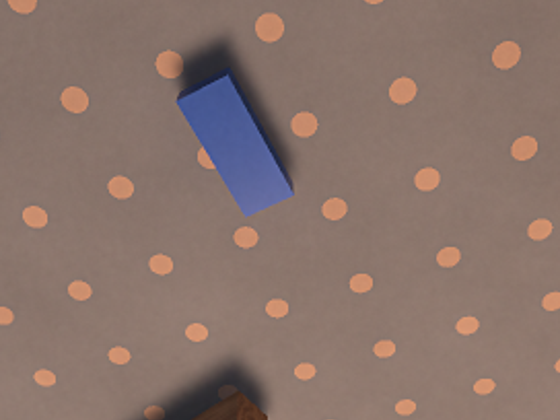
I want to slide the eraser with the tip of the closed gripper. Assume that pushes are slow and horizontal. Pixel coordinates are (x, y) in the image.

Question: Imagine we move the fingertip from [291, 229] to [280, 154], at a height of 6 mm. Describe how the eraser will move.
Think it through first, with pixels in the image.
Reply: In the image, it goes mostly up.
The center of mass is at [237, 144].
The push's line passes right of the center of mass.
Pushing up, right of the center of mass, turns it counterclockwise.
Answer: It slides, and turns counterclockwise by about 15° (seen from above).
